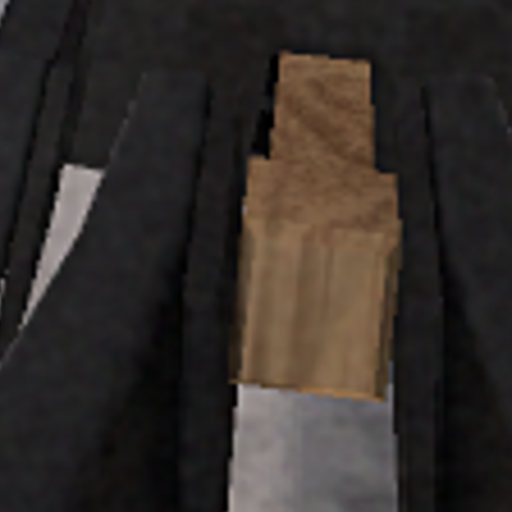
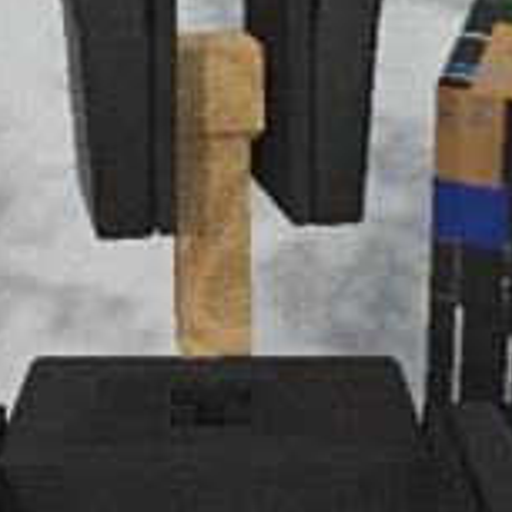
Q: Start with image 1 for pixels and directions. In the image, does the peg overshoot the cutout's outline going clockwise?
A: No.
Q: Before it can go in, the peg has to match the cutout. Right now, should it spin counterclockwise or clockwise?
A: clockwise
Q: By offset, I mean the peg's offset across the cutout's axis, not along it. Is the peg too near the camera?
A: Yes
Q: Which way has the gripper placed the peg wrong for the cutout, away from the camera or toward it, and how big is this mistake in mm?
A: Toward the camera, 3.7 mm.
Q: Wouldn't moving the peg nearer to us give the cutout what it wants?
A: No
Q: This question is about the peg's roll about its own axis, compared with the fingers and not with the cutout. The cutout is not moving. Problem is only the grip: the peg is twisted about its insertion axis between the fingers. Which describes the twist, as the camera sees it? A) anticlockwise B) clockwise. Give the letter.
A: B
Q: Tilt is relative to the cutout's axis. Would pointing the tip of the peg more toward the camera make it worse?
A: No
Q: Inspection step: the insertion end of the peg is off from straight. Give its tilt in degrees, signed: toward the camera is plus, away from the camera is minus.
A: -3°
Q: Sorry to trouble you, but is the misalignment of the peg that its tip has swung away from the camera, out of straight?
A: Yes
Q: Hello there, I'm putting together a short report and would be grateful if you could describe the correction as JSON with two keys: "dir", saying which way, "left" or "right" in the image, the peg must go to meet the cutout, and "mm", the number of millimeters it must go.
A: {"dir": "left", "mm": 1.0}
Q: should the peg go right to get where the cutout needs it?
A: no
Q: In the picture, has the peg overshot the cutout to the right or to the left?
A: It has overshot to the right.
